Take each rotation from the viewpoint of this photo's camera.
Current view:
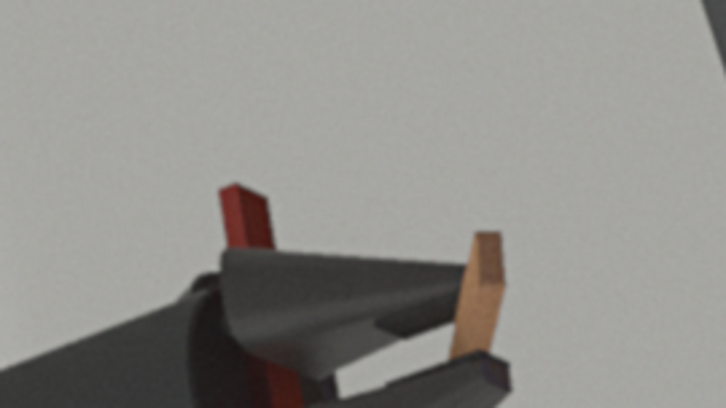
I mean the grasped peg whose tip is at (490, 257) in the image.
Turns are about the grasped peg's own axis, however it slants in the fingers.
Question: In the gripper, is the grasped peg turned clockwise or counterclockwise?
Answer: Clockwise
